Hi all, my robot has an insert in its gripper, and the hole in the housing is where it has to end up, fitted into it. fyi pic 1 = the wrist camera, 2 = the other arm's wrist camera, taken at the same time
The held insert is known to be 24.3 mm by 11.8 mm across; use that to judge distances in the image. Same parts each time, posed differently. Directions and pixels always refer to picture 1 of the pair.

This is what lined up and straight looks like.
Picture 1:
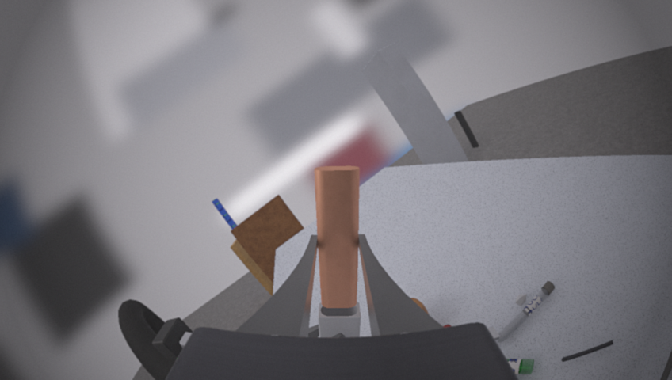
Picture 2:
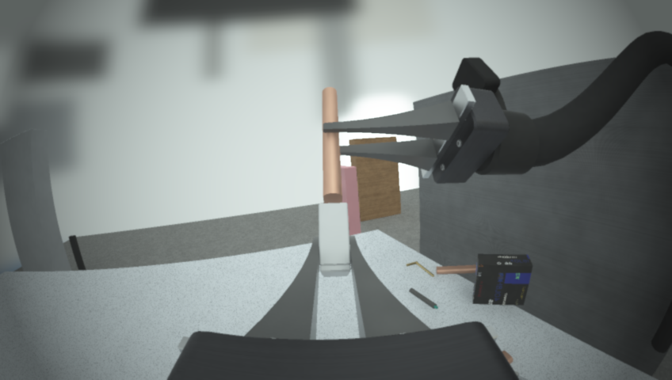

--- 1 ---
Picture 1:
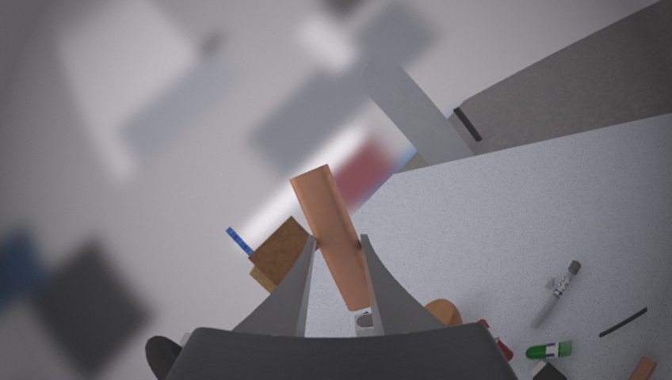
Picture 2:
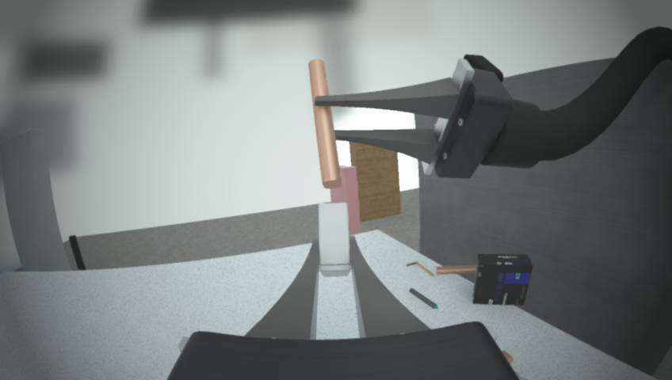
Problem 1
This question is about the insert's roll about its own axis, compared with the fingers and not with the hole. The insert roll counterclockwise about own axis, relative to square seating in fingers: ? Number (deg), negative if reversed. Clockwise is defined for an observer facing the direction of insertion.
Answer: -7

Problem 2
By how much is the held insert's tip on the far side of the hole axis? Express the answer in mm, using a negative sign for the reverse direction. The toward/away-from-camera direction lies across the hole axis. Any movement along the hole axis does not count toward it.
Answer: 0

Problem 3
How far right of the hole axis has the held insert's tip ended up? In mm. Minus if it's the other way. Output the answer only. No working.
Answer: -5
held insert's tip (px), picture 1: [365, 303]
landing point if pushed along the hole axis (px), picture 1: [367, 320]

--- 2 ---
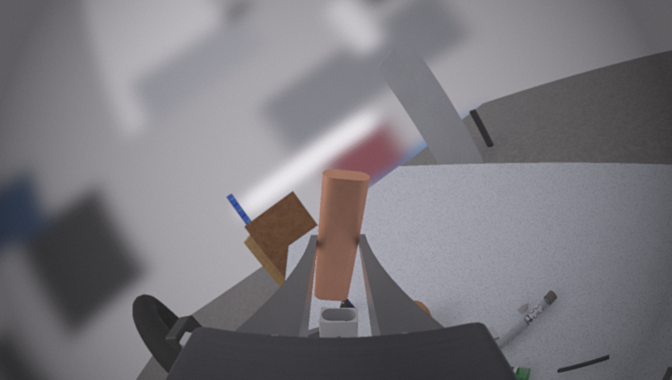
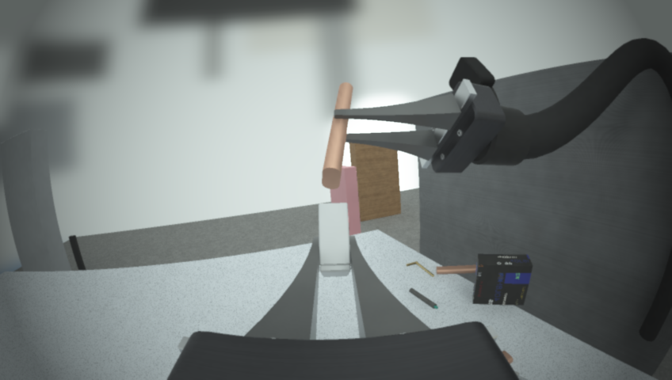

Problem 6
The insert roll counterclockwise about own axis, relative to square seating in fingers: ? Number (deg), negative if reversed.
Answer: -1

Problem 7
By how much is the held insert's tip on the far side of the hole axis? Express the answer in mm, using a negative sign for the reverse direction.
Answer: 1

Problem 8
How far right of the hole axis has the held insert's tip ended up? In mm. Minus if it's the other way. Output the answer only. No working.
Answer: -5
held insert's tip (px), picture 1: [331, 294]
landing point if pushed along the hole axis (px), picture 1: [332, 313]
